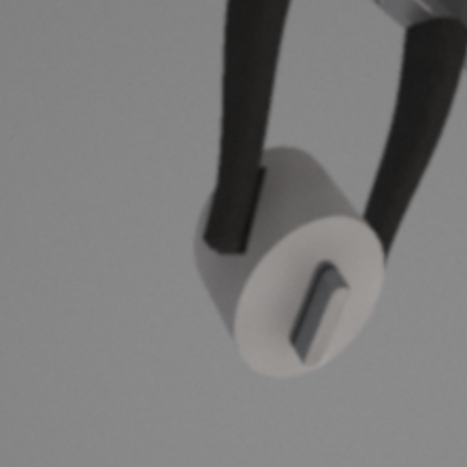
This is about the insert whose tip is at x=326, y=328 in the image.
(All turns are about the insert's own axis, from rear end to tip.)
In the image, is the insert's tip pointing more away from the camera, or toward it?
Toward
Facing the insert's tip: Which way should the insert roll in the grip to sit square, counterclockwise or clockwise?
Clockwise
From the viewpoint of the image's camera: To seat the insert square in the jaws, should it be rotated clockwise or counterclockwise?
Clockwise
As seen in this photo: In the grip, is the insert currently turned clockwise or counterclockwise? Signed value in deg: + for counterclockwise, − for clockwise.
19
